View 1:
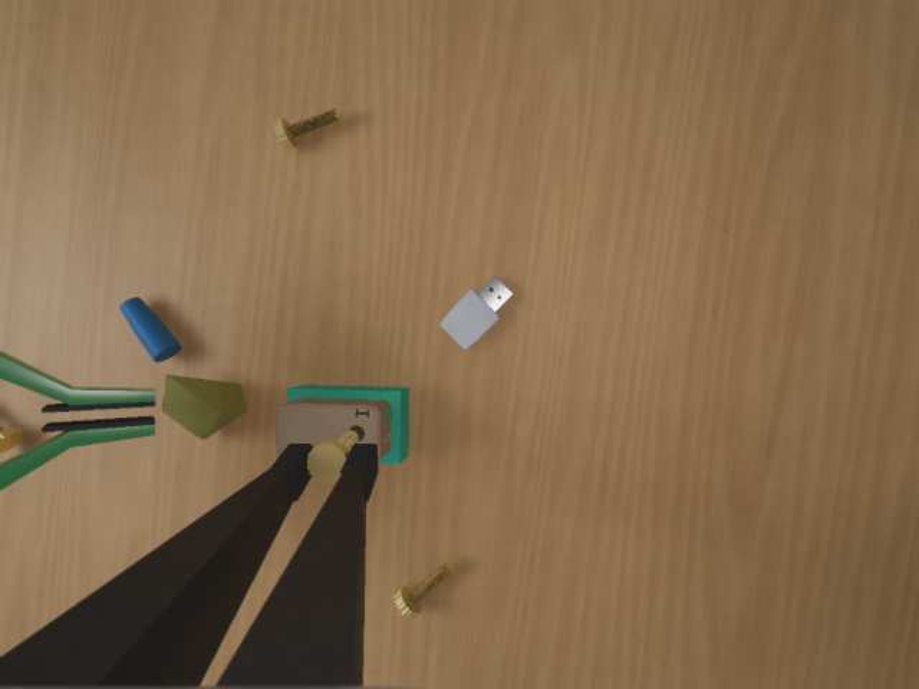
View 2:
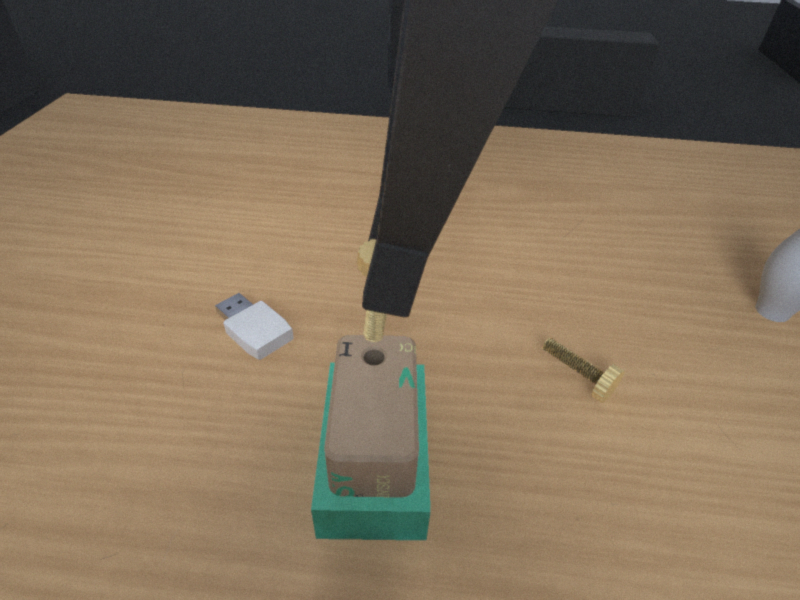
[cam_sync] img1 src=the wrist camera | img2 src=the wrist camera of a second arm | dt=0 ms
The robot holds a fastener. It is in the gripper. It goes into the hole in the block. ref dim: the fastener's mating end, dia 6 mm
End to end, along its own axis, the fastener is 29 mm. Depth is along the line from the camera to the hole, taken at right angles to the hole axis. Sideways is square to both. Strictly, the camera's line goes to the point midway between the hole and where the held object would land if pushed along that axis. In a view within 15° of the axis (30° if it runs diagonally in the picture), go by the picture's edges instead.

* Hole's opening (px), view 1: (356,433)
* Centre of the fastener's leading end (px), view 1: (351,437)
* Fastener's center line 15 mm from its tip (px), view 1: (339,449)
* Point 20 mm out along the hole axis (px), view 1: (338,444)
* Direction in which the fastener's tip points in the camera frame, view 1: [0.07, -0.13, 0.99]
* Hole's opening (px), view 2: (374,355)
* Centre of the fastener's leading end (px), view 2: (373,335)
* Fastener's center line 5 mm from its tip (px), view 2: (375,323)
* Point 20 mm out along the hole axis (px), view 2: (373,307)
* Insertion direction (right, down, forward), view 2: [-0.03, 0.74, 0.67]
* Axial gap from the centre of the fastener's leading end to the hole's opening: 8.1 mm
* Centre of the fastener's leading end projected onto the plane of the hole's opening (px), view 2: (373,354)
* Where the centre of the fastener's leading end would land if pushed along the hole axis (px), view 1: (357,433)
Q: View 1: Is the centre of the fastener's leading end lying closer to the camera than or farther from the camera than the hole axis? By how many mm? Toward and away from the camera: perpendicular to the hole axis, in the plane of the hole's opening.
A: 0.7 mm closer
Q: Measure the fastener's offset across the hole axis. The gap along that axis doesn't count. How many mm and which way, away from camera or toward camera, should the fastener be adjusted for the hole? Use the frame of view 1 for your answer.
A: 0.7 mm away from the camera.
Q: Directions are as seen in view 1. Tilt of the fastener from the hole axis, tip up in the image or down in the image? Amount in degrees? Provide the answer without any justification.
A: 7.0° up
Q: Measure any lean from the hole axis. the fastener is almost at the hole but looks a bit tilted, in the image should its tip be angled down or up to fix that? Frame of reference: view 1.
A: its tip should be angled down.
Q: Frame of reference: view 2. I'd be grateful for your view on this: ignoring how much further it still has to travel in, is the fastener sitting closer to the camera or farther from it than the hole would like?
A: farther
